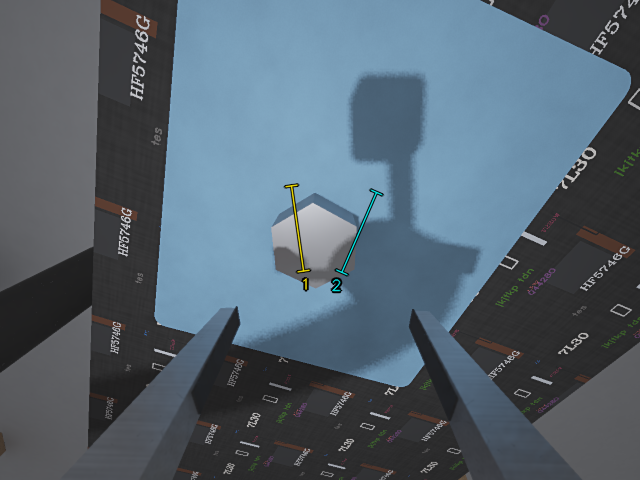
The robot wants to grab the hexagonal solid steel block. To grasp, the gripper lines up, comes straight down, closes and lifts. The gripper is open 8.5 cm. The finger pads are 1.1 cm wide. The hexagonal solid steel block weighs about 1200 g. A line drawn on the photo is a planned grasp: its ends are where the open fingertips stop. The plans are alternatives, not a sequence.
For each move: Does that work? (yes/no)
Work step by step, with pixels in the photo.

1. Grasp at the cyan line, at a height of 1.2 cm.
Open fingertips: (341, 272) and (376, 192)
Way in: clear.
The fingers overlap it by 2.4 cm from their tips.
They meet a corner or a slope.
That's too steep for friction to hold.
Answer: no

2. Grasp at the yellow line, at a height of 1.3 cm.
Open fingertips: (291, 185) and (303, 271)
Way in: a finger hits the hexagonal solid steel block at (307, 284).
Answer: no
